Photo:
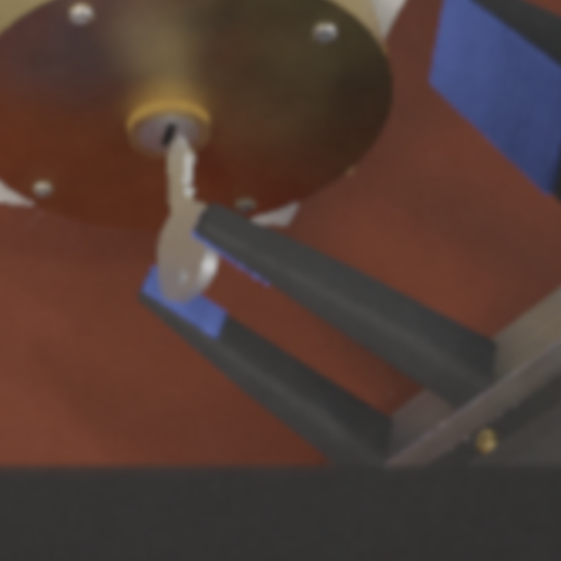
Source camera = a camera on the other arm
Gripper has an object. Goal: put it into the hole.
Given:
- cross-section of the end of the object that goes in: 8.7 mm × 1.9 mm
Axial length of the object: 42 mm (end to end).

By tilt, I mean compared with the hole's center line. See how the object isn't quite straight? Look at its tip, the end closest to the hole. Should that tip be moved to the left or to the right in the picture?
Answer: Left

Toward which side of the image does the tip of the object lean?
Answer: Right

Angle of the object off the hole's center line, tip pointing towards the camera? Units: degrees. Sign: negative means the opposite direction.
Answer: +6

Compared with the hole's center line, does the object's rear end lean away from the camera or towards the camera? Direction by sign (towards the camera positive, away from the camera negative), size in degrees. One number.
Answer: -6

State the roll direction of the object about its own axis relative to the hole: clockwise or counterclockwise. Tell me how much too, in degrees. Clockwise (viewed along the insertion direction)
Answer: Hard to tell from this view: somewhere between 33° clockwise and 4° counterclockwise. A closer look or another angle would help.

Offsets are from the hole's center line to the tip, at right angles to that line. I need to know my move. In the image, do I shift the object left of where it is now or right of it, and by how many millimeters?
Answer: Left of it, 2.4 mm

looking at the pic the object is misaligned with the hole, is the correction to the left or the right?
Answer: to the left

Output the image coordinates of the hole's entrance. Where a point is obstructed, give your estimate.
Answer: (169, 134)

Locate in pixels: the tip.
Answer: (179, 139)

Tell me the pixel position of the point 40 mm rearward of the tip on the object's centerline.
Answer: (188, 286)

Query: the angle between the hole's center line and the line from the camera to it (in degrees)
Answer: 53°

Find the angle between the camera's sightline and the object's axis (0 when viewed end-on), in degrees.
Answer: 58°

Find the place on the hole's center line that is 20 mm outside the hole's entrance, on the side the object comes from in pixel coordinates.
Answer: (175, 200)

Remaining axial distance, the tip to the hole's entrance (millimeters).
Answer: 1.2 mm

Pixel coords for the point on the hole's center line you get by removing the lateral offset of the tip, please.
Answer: (169, 138)

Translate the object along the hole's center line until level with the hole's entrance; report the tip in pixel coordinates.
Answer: (178, 135)

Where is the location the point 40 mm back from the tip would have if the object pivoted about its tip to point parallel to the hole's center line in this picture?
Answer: (193, 278)

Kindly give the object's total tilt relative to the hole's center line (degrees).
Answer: 6°
